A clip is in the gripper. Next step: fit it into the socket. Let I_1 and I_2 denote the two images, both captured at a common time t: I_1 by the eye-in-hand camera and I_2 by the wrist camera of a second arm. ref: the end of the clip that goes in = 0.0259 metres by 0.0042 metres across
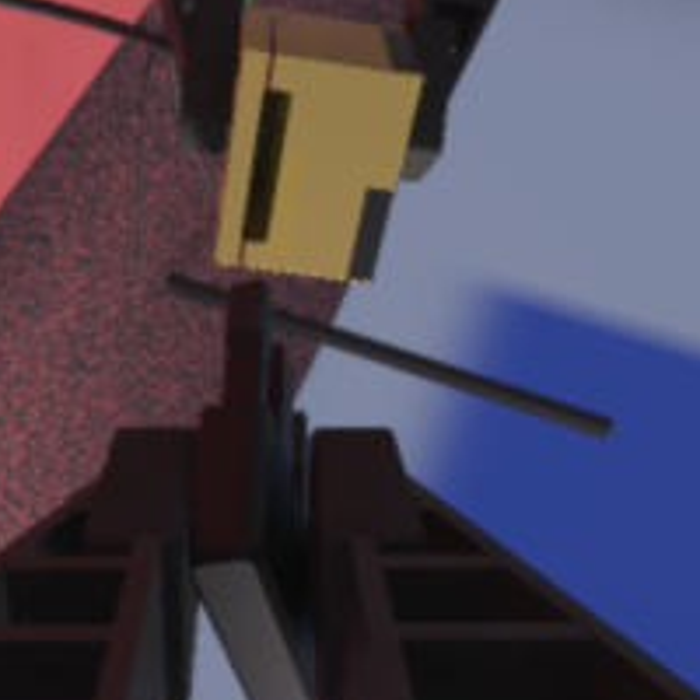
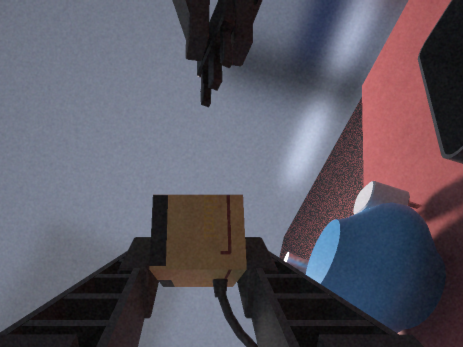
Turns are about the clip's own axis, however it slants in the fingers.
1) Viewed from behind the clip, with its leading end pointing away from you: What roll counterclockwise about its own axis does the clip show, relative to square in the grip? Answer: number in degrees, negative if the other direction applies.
14
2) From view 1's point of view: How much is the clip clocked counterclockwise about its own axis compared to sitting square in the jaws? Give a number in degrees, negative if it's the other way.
14
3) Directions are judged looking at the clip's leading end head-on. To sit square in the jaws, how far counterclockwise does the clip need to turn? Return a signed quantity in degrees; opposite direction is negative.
14
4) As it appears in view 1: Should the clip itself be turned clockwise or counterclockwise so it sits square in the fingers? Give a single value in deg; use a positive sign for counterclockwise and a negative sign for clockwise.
-14
